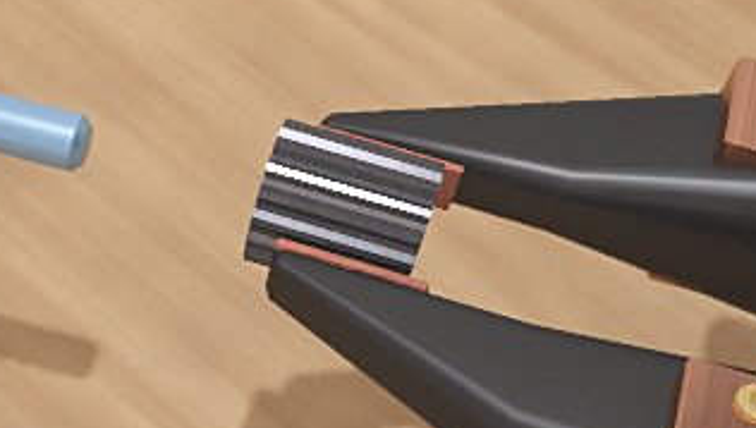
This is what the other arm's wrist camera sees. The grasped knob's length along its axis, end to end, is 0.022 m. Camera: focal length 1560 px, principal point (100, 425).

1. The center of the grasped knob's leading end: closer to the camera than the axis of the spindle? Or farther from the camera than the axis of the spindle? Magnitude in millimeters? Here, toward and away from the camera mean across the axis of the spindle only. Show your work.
Leading end at (265, 189), spindle at (86, 145)
Gap along the axis ≈ 28.5 mm
Pushed straight on, it lands at (70, 139)
Its miss has a component of 16.6 px closer to the camera
Scale that way ≈ 1.5 px/mm
Offset = 16.6 / 1.5 = 11.1 mm
Answer: 11.1 mm closer
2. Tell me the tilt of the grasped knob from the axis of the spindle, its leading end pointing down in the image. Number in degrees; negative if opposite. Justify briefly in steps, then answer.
Leading end at (265, 189)
20 mm back along its center line: (404, 230)
If it were straight, that would be at (406, 225)
The difference has a component of 5.5 px down in the image
At about 7.4 px/mm, that's 5.5 / 7.4 = 0.7 mm
Its tail end leans asin(0.7 / 20) = 2° that way, so its leading end points up in the image
Answer: -2
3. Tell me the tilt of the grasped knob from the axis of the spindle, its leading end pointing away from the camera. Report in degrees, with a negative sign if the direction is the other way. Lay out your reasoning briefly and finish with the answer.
If it were straight, the grasped knob would be seen about 84° from end-on
It's seen about 86° from end-on
Its tail end leans 86 - 84 = 2° farther from the camera, so its leading end points closer to the camera
Answer: -2
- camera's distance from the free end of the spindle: 23.6 cm
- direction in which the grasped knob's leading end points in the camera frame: [-0.94, -0.30, 0.13]
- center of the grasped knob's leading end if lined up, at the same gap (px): (271, 193)
